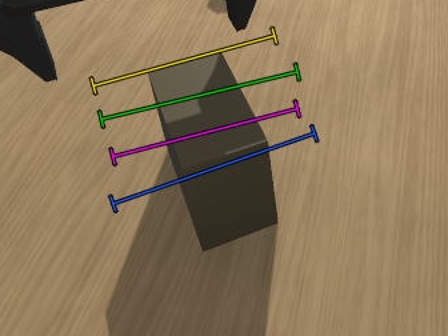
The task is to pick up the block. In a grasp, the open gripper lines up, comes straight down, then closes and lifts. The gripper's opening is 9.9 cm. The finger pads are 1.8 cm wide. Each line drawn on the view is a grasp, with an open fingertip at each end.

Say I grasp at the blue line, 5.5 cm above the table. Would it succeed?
Yes.
